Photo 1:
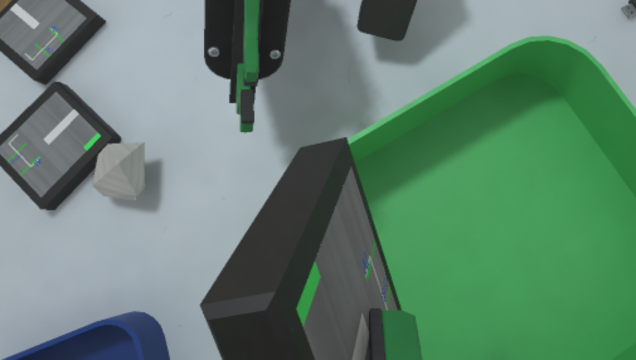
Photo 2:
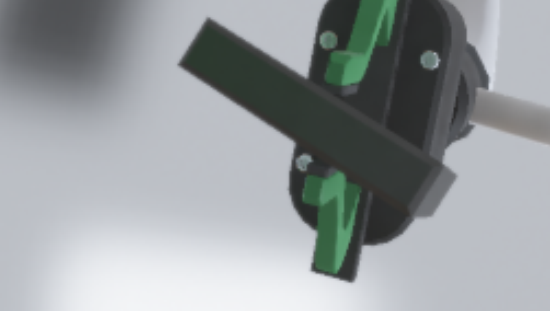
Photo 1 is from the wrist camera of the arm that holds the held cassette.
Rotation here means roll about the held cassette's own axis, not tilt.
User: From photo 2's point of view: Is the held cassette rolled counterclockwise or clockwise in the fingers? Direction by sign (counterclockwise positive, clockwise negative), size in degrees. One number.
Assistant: -19.7
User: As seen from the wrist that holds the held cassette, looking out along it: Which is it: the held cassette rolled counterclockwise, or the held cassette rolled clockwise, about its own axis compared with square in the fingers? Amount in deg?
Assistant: Counterclockwise, 19.7 deg
